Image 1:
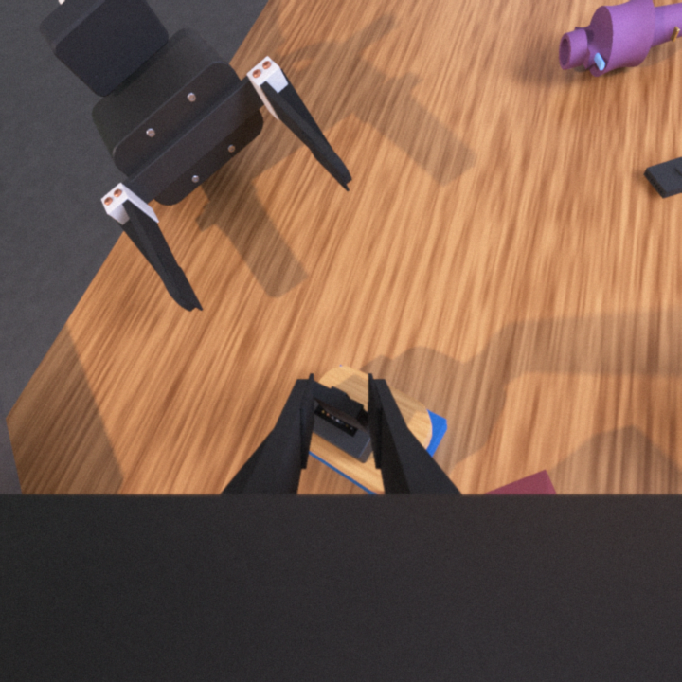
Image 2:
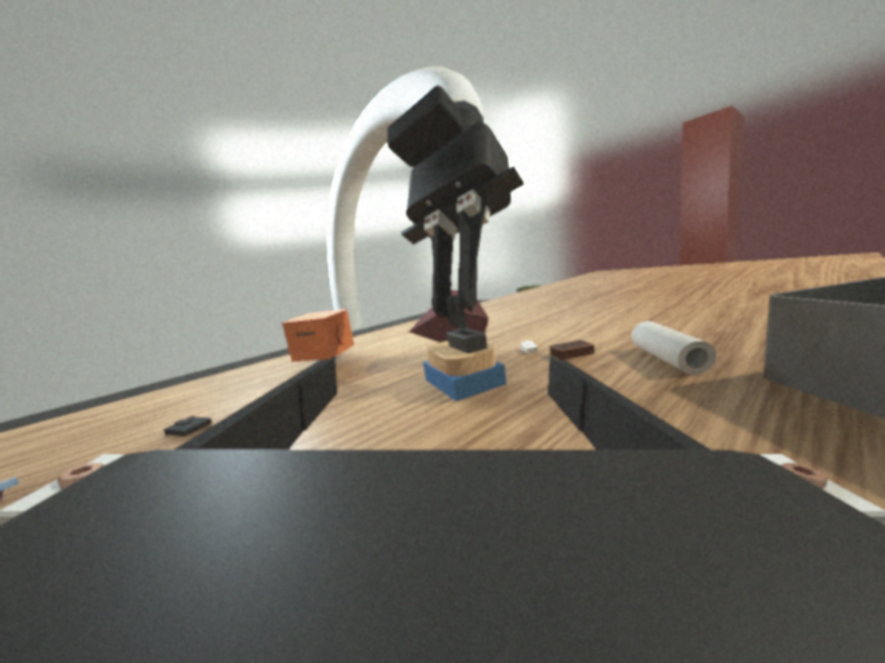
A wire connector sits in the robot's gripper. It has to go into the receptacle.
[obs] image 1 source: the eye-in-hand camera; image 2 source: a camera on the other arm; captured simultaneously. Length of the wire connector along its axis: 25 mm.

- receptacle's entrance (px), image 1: (336,419)
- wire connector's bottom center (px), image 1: (351,418)
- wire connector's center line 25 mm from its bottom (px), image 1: (333,398)
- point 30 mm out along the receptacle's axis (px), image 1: (315,396)
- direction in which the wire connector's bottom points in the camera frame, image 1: [0.27, 0.44, 0.85]
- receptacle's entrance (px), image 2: (465,332)
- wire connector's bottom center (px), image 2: (457,326)
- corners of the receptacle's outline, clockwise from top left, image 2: (456,331), (462,330), (475,333), (469,335)
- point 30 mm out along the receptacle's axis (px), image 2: (461,296)
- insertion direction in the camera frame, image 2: [0.14, 0.97, 0.21]
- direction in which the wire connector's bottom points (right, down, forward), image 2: [0.12, 0.96, 0.24]
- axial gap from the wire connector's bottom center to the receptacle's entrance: 5 mm
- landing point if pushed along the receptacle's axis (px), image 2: (458,332)
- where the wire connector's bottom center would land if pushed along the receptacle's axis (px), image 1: (353,421)
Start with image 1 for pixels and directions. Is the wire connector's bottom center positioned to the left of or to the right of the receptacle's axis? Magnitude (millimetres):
right, 8 mm
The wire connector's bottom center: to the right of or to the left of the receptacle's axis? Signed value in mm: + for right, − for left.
+8
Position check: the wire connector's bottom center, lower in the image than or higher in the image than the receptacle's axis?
lower
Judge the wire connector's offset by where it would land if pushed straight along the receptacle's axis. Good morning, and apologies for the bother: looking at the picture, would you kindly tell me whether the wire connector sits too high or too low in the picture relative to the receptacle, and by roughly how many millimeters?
Too low, by 2 mm
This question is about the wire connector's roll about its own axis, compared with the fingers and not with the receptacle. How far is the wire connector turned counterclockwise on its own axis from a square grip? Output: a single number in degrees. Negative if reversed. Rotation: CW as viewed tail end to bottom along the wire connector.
-31.4
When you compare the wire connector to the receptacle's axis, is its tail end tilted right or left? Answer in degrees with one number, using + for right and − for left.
-1.7
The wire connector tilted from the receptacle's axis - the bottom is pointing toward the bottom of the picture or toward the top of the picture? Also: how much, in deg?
down, 0.9°
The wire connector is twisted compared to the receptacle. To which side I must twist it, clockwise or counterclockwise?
Clockwise
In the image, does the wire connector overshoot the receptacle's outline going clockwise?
No.
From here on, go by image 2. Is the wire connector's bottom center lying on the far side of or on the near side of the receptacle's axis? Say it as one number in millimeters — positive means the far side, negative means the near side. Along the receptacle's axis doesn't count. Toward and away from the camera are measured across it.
+5
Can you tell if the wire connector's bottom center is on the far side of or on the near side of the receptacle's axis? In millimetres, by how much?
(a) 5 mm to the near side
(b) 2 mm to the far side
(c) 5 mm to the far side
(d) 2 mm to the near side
c
